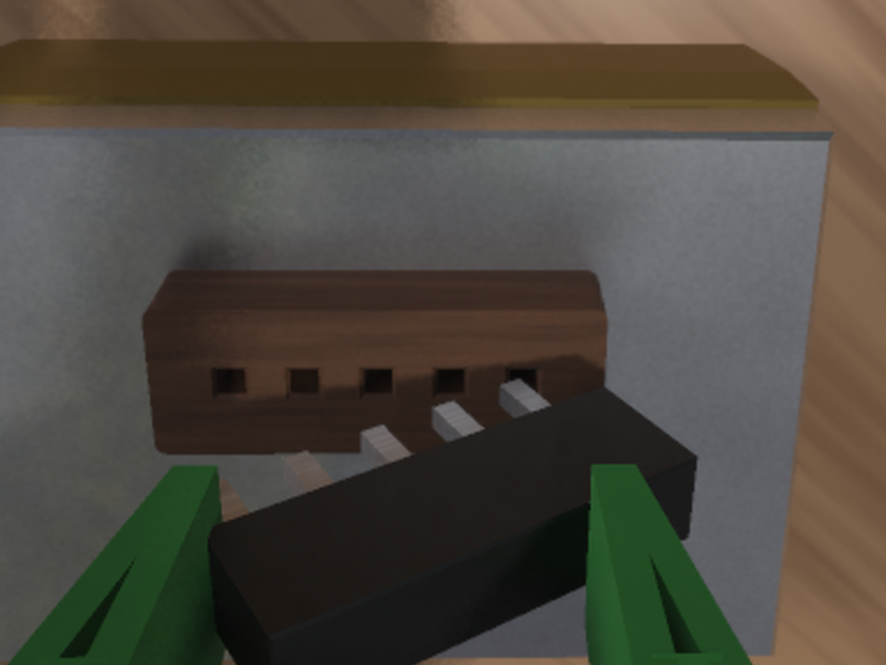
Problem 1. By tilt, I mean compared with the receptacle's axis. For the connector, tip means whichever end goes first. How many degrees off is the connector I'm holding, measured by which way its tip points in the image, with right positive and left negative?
-32°
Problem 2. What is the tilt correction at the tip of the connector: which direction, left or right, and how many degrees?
Right, 32°
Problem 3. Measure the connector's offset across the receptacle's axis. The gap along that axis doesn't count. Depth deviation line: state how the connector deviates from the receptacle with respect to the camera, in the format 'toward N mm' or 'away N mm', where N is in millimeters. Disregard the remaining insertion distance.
toward 2.5 mm
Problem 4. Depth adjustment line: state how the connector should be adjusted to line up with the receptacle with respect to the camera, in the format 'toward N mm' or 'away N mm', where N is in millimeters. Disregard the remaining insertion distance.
away 2.5 mm
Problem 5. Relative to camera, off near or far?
Near
